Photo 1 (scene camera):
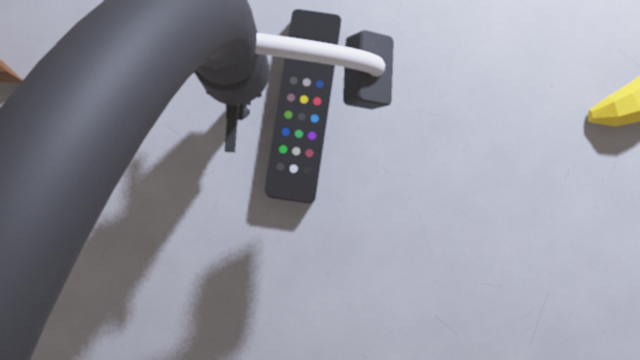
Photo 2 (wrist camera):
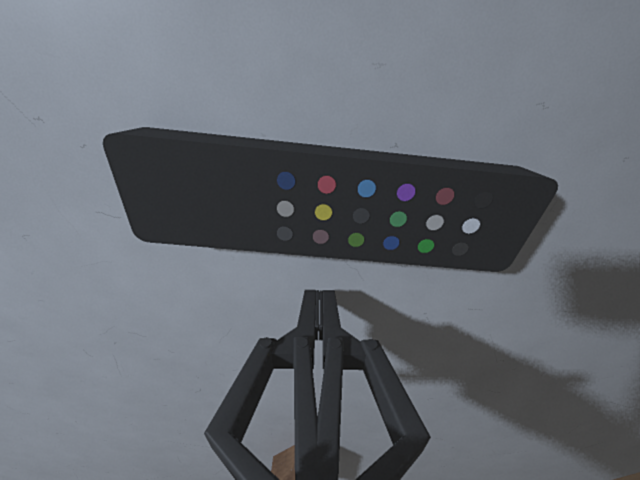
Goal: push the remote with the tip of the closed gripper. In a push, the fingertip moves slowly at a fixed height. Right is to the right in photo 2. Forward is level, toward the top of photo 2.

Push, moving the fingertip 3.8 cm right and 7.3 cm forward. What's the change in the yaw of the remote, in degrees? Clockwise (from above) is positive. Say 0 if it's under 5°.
-30

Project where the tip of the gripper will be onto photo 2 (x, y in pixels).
[414, 161]

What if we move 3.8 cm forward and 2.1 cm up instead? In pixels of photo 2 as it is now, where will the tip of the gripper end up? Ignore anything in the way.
[318, 263]

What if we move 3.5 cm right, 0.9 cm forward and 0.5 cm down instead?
[382, 279]
